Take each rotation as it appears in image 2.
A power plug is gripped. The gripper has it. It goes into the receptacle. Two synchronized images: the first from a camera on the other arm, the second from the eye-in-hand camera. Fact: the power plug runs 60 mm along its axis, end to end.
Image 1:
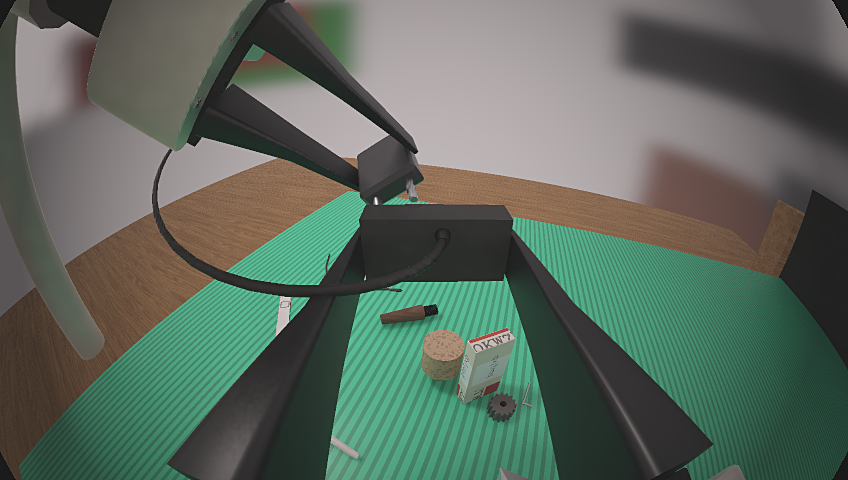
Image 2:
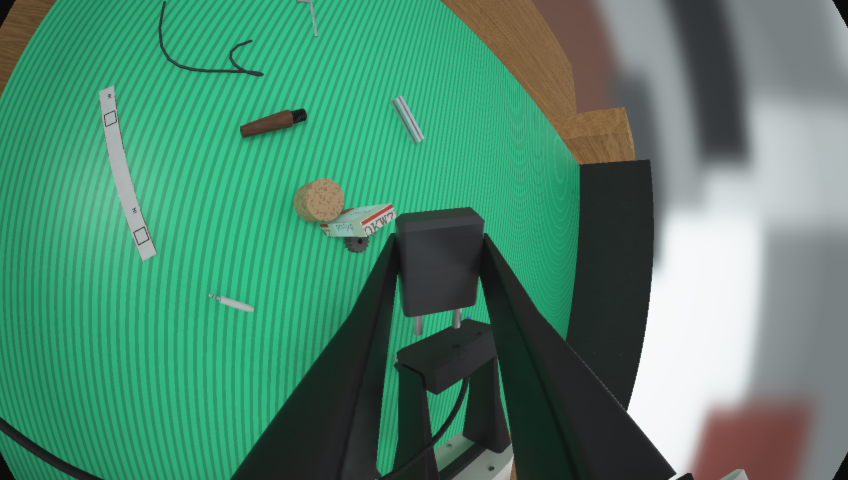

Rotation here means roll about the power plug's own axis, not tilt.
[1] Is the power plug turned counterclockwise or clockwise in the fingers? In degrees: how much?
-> 14.7° counterclockwise

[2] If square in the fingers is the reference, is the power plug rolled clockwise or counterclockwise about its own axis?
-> Counterclockwise
